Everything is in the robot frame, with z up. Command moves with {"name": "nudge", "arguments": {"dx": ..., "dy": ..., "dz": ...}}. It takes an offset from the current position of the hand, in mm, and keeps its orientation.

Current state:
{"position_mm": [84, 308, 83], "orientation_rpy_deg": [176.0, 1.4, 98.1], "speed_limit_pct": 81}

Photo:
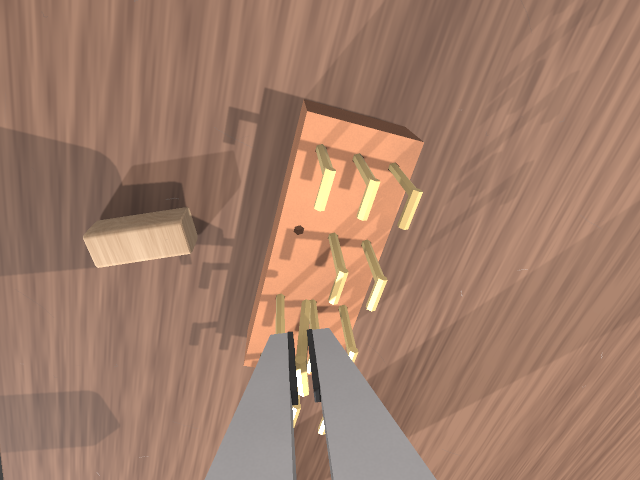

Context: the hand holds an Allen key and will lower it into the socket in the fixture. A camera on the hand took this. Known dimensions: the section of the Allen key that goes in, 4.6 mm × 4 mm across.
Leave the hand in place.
{"name": "nudge", "arguments": {"dx": 0, "dy": 0, "dz": 0}}

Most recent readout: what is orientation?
[176.0, 1.4, 98.1]
